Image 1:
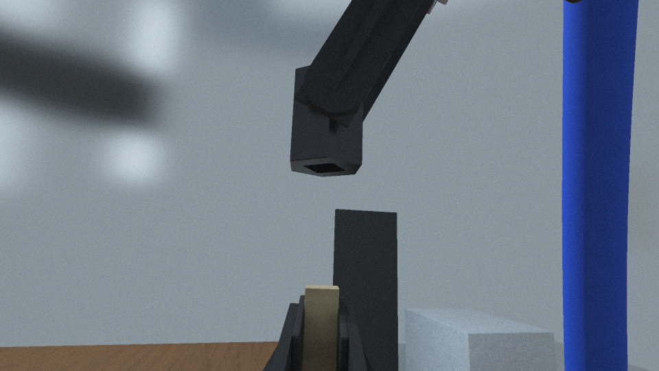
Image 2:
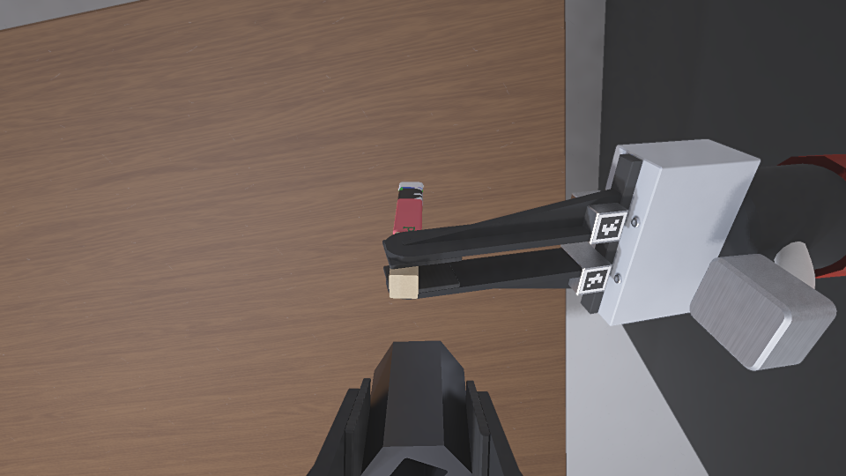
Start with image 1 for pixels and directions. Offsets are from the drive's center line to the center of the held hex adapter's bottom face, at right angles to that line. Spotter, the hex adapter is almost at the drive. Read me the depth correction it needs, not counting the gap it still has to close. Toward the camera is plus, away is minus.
-8 mm
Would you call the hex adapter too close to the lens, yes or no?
Yes
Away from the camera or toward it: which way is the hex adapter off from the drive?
toward
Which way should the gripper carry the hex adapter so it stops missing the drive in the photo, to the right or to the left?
It should carry it to the right.
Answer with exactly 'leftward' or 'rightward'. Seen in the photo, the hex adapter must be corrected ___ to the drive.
rightward
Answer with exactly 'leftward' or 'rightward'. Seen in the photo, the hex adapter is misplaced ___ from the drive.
leftward
